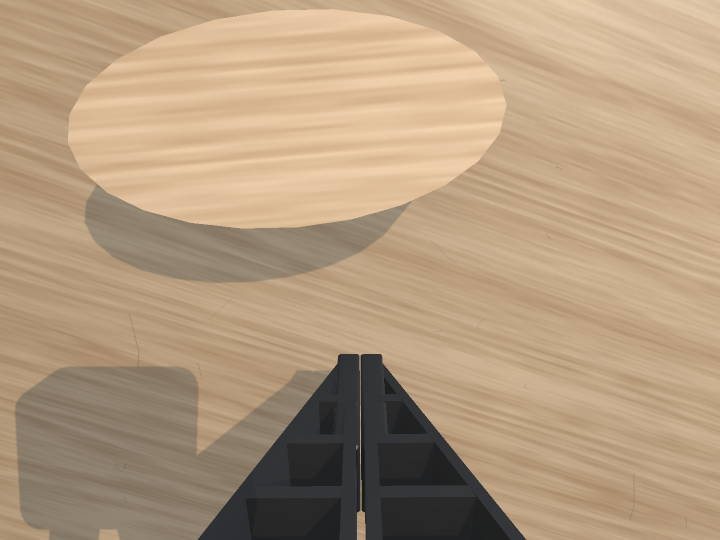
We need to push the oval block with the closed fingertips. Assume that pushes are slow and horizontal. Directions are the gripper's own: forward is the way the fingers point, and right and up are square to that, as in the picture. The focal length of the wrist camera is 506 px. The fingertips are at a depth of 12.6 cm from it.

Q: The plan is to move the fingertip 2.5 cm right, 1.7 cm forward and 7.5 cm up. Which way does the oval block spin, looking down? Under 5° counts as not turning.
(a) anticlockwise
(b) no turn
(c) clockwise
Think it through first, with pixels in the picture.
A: The push goes from [360, 383] to [475, 49].
In the picture, it goes mostly up.
The center of mass is at [296, 128]. Projected to the push's height, it's at [291, 126].
The push's line passes right of the center of mass.
Pushing up, right of the center of mass, turns it counterclockwise.
Answer: a

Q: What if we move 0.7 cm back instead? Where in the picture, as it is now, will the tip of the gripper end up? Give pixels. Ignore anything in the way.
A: [360, 401]

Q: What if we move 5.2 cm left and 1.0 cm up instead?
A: [145, 351]
